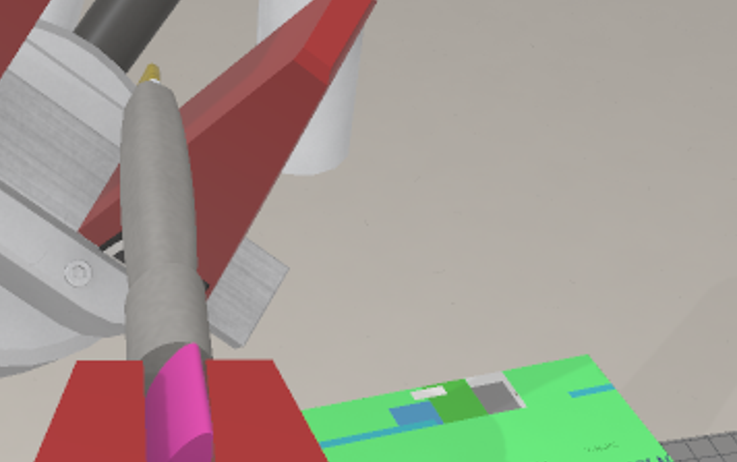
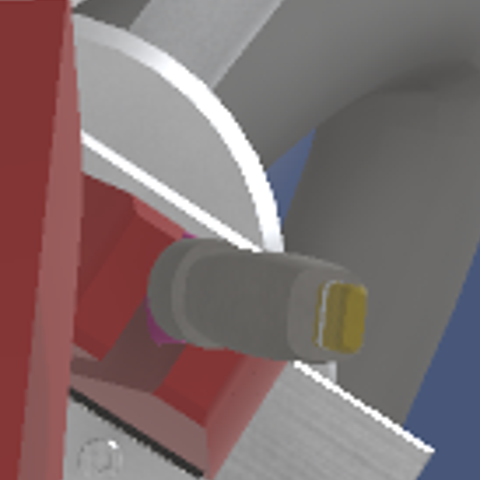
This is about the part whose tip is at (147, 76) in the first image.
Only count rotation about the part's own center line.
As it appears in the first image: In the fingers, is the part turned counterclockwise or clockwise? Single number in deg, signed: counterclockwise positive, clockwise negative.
-26.7
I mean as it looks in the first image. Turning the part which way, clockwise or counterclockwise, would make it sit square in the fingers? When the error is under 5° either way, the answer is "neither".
counterclockwise
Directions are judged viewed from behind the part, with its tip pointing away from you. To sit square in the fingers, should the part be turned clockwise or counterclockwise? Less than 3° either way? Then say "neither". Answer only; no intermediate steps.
counterclockwise
